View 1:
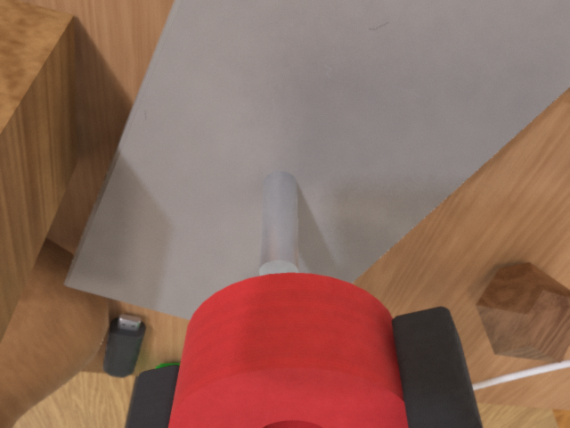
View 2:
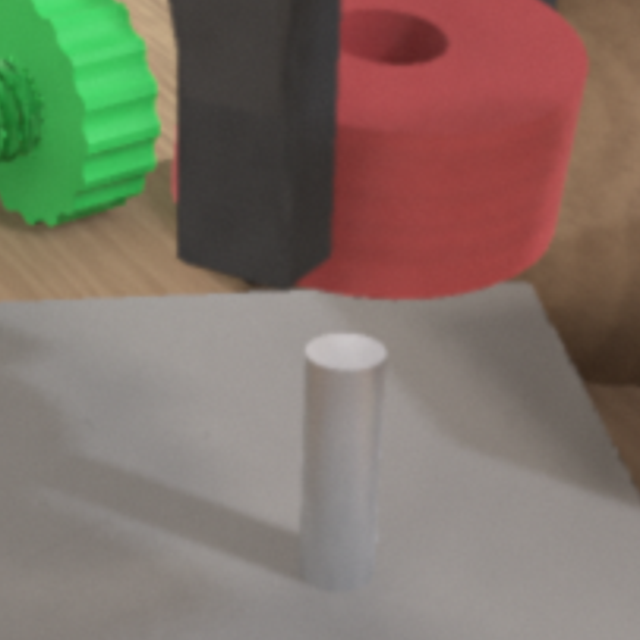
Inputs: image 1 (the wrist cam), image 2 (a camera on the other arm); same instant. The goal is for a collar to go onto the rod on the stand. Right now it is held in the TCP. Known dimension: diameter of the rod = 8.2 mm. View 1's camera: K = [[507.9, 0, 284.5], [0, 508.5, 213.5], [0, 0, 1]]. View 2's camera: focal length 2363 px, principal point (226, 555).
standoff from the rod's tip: 19.2 mm
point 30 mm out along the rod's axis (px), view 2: (358, 71)
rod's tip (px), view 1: (278, 272)
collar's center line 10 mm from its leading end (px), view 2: (377, 104)
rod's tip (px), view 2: (345, 351)

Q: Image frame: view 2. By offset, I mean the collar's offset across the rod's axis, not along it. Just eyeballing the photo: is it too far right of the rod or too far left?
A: It's too far right.

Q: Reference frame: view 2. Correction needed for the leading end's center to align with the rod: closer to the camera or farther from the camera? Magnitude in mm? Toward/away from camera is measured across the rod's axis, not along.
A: 5.2 mm farther
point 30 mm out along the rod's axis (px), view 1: (276, 417)
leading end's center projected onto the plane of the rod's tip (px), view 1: (291, 258)
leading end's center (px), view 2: (363, 198)

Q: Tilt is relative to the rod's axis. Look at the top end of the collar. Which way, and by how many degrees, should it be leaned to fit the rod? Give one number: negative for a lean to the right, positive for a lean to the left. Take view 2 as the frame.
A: +5°
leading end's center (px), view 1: (291, 345)
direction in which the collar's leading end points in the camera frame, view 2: [-0.09, 0.78, 0.62]
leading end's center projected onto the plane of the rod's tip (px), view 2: (354, 375)
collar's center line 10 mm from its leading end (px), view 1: (292, 397)

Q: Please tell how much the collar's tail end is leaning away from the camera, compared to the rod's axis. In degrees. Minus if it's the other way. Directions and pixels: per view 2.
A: -6

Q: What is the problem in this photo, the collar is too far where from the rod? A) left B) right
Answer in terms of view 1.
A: B

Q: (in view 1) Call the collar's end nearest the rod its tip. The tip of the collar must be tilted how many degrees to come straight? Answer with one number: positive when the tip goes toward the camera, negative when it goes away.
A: +8°

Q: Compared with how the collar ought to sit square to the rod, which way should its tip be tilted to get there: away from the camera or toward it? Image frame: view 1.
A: Toward it
